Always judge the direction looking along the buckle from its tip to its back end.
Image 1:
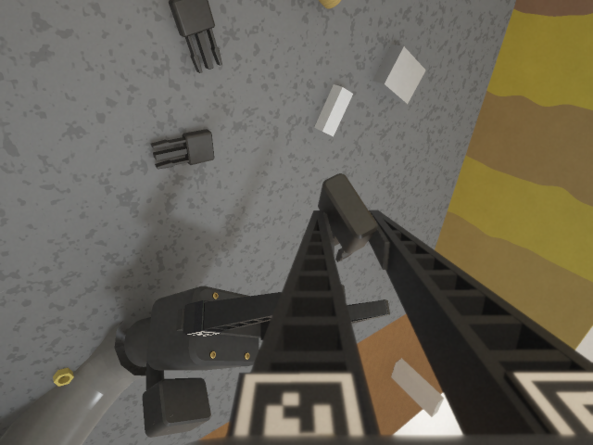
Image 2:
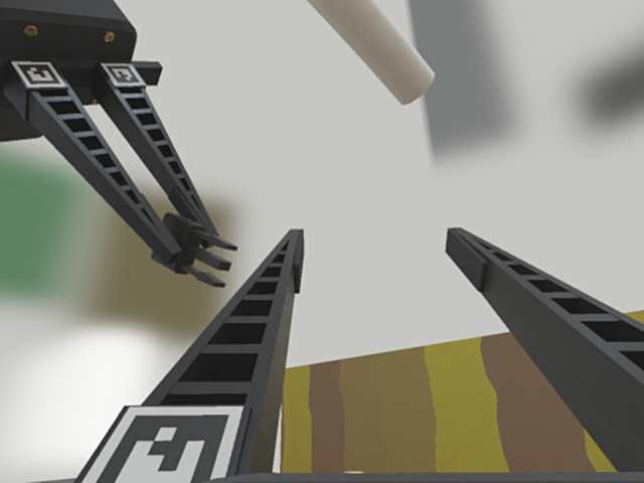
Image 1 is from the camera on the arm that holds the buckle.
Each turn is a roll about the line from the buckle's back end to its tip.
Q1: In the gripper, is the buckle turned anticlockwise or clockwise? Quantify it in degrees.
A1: Clockwise, 28.2 degrees
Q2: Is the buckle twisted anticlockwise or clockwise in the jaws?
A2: Clockwise
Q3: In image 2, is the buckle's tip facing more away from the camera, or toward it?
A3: Toward
